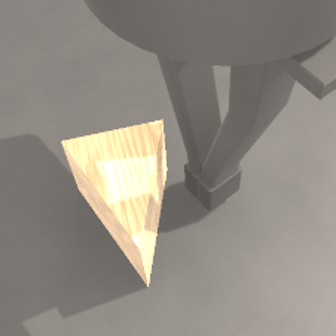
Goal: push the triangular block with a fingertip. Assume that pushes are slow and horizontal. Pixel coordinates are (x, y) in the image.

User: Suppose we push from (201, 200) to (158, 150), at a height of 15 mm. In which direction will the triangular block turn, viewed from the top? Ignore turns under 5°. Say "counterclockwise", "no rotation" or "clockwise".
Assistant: counterclockwise
